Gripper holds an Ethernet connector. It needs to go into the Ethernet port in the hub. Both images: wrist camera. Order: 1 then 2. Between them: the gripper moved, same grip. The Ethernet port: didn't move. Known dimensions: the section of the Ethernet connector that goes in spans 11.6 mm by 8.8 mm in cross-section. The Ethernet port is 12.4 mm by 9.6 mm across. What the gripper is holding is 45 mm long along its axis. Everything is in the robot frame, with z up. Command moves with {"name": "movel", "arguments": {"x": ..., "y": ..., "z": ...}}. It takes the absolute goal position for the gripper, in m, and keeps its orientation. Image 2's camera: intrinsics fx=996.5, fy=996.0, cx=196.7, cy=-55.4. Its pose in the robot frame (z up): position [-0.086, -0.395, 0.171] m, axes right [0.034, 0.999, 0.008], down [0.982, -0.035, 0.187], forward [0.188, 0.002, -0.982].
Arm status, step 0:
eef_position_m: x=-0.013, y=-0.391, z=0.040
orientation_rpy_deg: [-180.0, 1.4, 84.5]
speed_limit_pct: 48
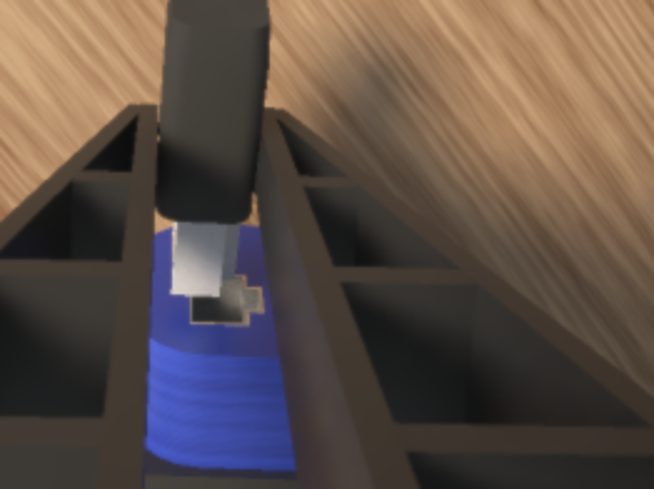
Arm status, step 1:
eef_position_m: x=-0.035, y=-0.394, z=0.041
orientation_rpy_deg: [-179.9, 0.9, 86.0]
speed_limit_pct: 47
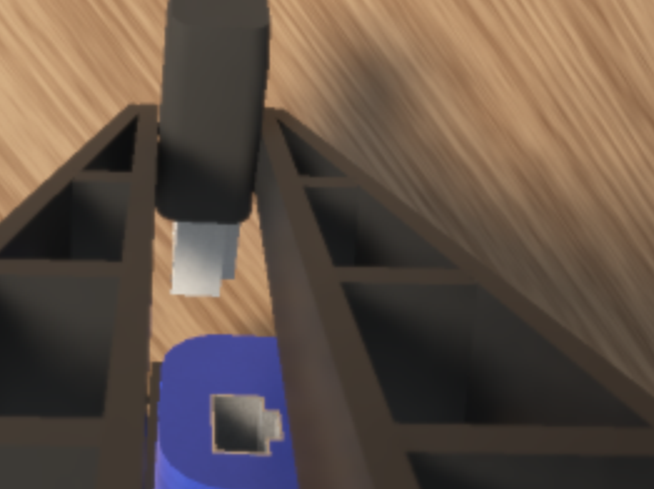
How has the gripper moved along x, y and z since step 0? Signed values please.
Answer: x=-0.022, y=-0.003, z=0.001
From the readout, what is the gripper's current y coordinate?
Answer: -0.394 m
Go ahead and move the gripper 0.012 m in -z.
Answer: {"name": "movel", "arguments": {"x": -0.035, "y": -0.394, "z": 0.029}}
